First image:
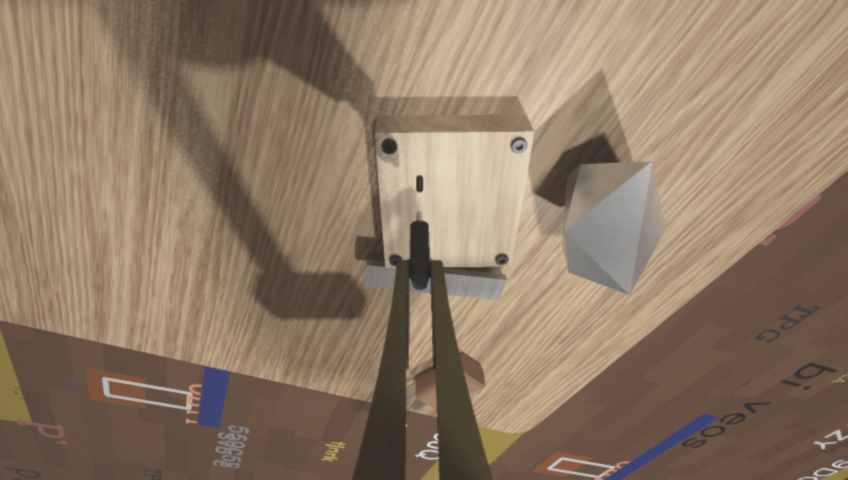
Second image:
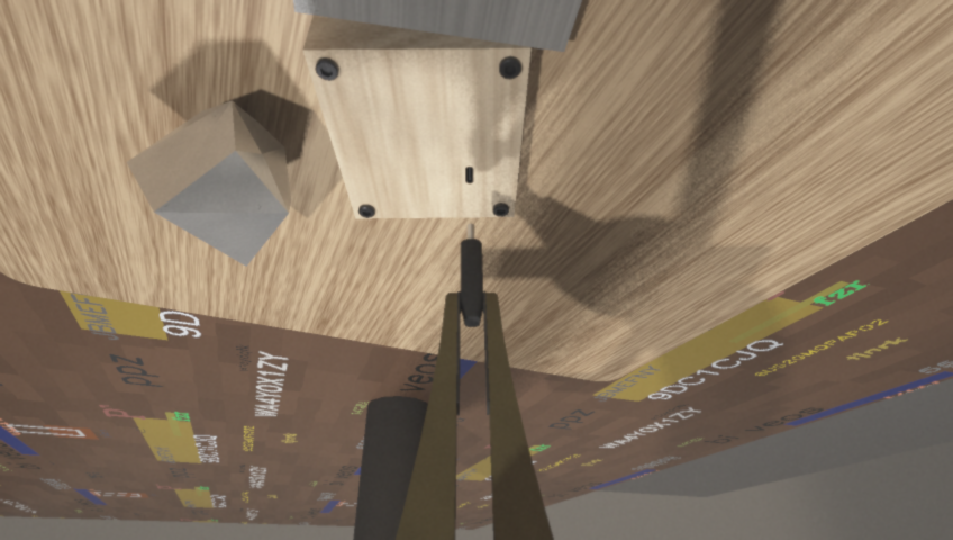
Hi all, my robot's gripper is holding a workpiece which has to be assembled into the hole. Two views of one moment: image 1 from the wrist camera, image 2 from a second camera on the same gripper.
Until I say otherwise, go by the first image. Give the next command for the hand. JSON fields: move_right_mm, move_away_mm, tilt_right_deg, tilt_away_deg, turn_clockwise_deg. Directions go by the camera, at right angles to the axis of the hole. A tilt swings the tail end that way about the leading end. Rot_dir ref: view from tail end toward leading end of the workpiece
{"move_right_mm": 0.3, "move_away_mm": 0.0, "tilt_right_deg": 0, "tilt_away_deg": 0, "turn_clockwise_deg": 0}
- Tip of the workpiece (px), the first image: (419, 219)
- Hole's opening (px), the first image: (419, 183)
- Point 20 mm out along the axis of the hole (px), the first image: (420, 211)
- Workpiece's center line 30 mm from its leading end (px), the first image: (419, 274)
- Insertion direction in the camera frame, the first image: [-0.01, -0.64, 0.77]
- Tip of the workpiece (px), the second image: (470, 230)
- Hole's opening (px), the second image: (469, 175)
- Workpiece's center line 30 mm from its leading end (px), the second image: (471, 310)
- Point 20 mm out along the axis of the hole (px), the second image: (469, 218)
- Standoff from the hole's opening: 25 mm
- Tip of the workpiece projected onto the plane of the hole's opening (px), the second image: (470, 175)
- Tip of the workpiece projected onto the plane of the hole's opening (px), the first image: (419, 183)
